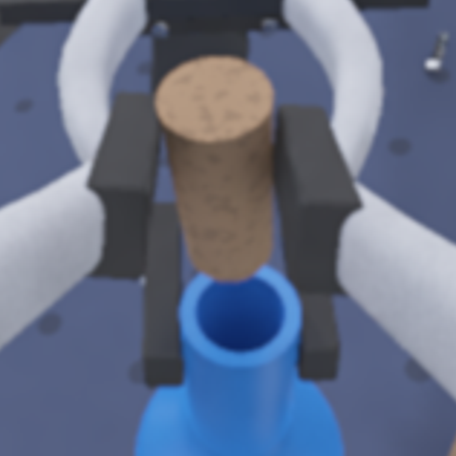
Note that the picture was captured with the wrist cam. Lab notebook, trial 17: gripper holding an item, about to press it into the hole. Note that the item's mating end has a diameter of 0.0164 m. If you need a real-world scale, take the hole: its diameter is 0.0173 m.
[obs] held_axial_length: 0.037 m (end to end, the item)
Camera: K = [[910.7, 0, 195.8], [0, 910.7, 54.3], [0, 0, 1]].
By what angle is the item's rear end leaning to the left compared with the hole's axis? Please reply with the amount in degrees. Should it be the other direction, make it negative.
3
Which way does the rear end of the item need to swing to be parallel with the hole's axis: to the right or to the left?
right
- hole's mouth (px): (240, 311)
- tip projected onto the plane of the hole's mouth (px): (230, 308)
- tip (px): (230, 245)
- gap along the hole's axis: 20.2 mm
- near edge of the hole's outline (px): (240, 353)
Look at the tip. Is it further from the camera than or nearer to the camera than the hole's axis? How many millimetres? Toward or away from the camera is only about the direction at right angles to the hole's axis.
further, 0.7 mm
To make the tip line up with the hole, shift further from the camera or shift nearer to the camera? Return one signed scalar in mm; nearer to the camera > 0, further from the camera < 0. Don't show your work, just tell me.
0.7
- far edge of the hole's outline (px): (240, 272)
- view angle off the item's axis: 36°
